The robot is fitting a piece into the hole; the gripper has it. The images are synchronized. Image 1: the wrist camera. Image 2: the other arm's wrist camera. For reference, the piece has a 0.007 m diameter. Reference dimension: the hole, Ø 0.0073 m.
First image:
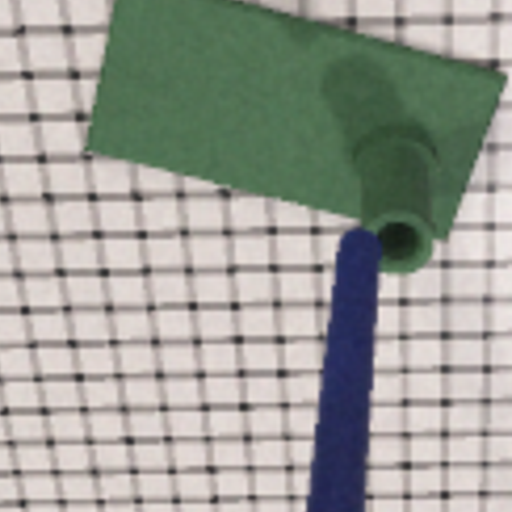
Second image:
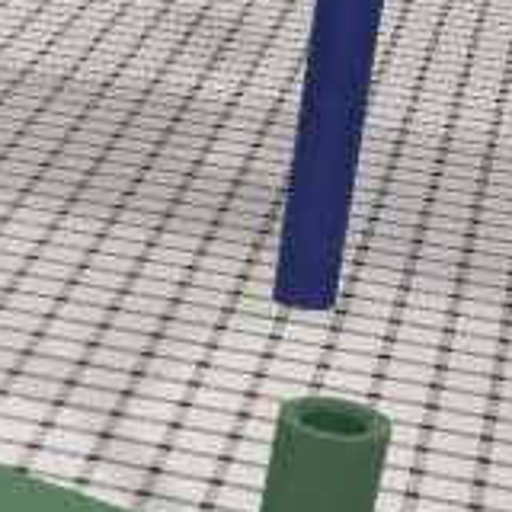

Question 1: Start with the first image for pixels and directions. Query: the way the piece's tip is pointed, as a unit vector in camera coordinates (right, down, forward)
[0.05, -0.51, 0.86]
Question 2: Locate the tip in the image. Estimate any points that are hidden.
[359, 247]
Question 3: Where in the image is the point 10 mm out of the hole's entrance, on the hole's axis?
[399, 275]
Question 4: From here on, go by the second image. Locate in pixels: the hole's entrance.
[335, 418]
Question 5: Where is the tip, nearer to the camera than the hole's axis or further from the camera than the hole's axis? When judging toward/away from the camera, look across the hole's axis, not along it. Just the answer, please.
Further
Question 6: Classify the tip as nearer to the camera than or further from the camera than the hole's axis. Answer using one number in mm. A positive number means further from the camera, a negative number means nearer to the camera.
+6
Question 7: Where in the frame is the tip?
[303, 300]
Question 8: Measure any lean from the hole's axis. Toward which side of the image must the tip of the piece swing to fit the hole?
Left
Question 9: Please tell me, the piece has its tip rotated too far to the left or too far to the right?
Too far to the right.
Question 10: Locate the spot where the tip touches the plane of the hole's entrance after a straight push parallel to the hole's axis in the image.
[285, 389]
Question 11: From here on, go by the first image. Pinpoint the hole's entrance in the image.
[397, 244]
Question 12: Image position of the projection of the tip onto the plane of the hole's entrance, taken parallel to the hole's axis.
[359, 214]
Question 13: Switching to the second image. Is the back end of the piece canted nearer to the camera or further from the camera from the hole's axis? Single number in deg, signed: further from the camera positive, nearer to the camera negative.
+1
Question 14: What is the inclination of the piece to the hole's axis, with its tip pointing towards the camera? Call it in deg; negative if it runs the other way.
+1
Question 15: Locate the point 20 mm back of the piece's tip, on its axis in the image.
[330, 122]
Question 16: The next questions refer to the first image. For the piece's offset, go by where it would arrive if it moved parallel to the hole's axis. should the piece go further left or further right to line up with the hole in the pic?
further right
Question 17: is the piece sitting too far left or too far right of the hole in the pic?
too far left
